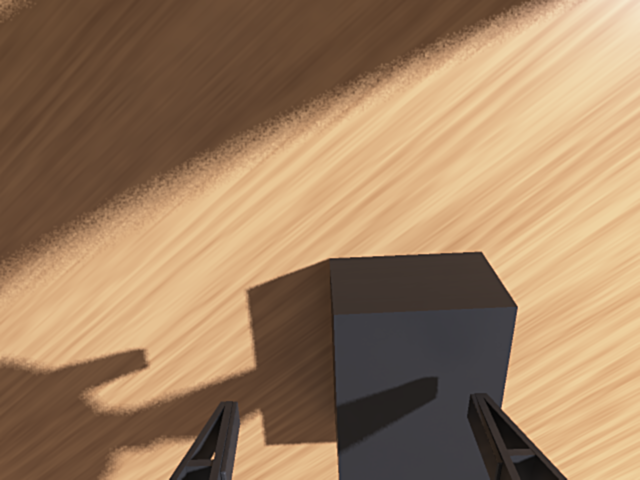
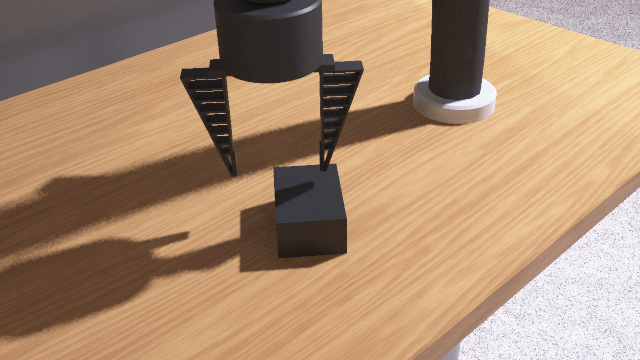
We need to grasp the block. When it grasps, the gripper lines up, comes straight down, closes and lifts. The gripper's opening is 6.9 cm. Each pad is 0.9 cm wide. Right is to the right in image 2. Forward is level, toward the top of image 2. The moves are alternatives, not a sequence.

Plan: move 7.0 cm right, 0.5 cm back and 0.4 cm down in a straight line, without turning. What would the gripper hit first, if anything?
Nothing

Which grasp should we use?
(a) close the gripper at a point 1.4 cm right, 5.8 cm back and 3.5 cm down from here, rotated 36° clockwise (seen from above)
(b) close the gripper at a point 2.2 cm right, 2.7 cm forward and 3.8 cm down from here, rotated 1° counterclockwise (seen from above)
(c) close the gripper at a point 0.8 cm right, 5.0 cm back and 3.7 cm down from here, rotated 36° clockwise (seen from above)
(b)

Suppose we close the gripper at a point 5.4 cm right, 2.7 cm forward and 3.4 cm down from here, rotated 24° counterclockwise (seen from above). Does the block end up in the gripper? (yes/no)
no
